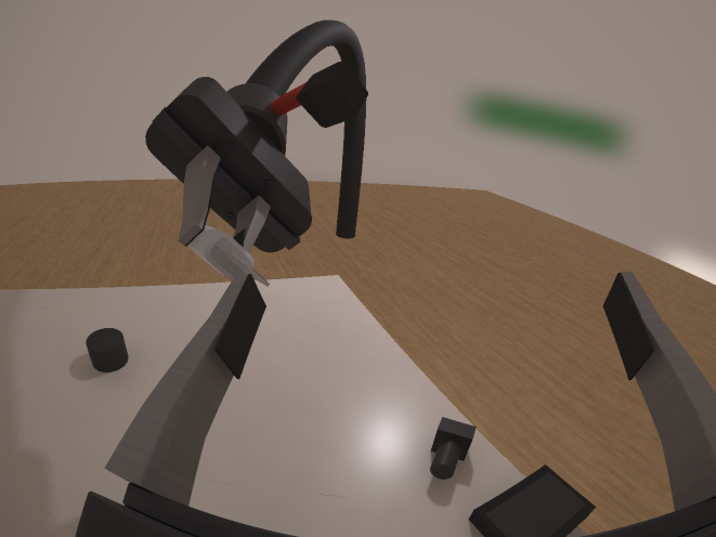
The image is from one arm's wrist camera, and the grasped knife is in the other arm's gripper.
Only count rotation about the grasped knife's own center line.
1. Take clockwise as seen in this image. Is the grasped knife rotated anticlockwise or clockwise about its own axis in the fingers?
Clockwise

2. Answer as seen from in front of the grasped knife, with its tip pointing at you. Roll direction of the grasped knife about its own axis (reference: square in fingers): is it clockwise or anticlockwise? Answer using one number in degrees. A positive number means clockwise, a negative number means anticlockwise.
4.1

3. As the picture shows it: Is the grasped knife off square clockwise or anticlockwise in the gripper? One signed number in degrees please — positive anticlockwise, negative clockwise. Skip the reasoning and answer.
-4.1

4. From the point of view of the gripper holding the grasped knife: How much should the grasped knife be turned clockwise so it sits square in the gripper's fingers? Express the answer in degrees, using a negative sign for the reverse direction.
4.1
